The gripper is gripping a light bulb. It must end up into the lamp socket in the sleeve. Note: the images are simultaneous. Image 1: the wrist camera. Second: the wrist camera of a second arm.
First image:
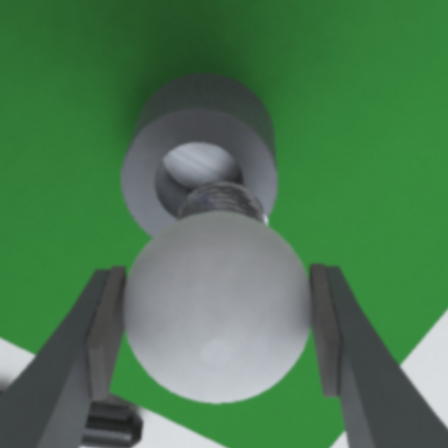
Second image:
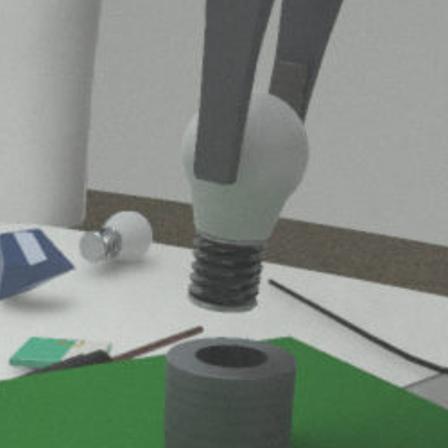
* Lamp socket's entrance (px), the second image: (231, 355)
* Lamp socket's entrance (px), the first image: (199, 184)
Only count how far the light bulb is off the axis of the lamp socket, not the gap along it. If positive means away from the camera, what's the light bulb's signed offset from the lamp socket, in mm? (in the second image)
-4.1 mm
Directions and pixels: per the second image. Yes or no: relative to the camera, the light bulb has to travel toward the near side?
No
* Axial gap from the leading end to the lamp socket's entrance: 14.3 mm
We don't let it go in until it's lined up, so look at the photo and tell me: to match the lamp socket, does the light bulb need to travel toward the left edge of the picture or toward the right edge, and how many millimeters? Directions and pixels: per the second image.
Toward the right edge, 3.2 mm
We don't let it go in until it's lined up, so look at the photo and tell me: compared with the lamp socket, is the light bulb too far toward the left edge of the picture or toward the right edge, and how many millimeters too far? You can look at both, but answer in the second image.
Toward the left edge, 3.2 mm
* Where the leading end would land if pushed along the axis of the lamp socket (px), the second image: (217, 360)
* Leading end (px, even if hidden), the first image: (222, 221)
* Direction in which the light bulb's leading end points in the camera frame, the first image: [-0.01, -0.36, 0.93]
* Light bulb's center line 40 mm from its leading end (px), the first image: (217, 321)
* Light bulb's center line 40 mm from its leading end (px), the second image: (249, 131)
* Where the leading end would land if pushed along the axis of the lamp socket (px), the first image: (224, 190)
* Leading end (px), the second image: (221, 301)
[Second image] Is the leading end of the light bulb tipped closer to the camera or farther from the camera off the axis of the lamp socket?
Farther
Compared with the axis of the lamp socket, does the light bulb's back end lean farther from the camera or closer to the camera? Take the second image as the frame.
Closer
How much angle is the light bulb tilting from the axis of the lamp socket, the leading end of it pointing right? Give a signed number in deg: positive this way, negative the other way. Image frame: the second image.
-4
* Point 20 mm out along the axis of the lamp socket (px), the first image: (192, 229)
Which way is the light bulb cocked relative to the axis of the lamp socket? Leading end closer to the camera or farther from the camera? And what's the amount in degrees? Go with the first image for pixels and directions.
Farther, 5°
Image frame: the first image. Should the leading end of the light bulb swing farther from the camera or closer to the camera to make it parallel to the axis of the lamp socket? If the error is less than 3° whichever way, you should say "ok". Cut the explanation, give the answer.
Closer
